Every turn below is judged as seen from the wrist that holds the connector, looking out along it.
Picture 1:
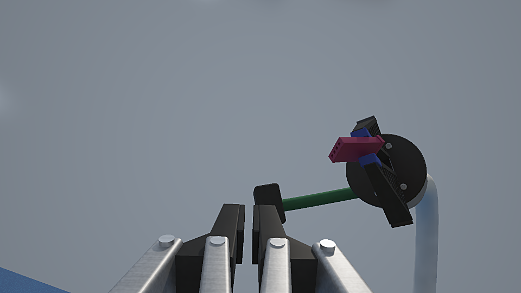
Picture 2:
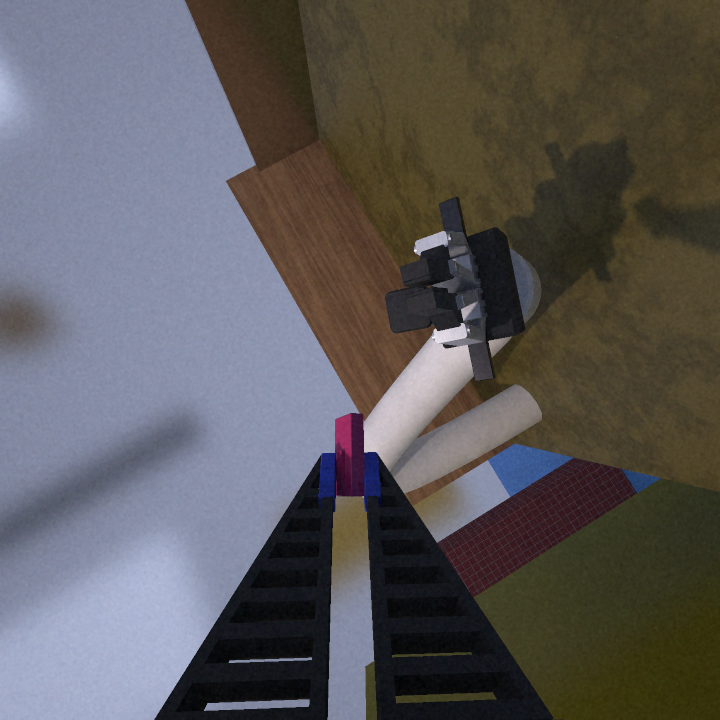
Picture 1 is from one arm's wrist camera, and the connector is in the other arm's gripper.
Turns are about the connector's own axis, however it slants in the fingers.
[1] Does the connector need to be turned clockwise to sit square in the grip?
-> no
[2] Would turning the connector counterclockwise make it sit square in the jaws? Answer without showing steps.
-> yes
